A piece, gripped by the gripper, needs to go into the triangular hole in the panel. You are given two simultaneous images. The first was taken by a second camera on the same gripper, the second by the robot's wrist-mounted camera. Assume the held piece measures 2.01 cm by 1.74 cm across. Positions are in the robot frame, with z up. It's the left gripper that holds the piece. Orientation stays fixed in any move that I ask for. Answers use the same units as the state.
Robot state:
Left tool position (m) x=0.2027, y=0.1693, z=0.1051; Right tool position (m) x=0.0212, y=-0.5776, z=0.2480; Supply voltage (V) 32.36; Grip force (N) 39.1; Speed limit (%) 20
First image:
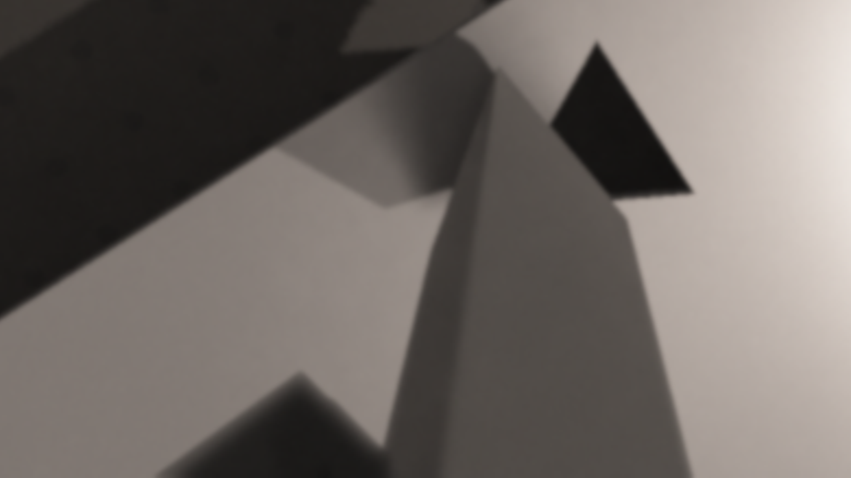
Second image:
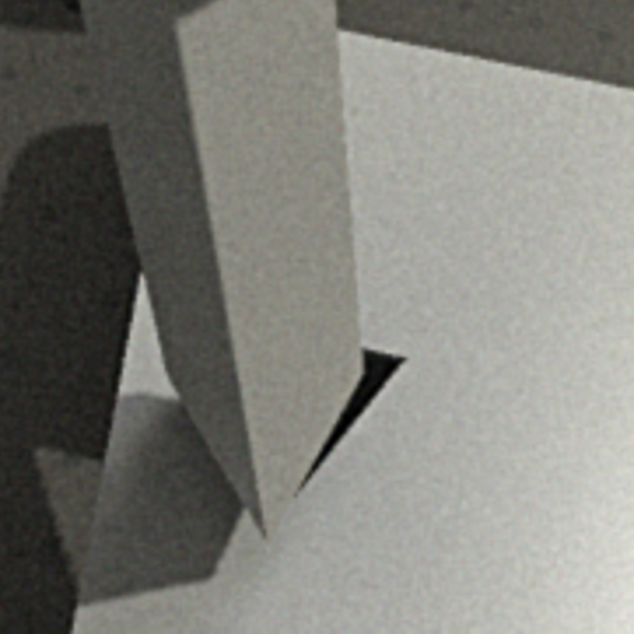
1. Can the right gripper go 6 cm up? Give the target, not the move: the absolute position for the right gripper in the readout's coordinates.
x=0.0212, y=-0.5776, z=0.3080

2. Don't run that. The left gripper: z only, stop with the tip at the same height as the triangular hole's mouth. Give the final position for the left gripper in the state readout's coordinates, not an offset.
x=0.2027, y=0.1693, z=0.1004
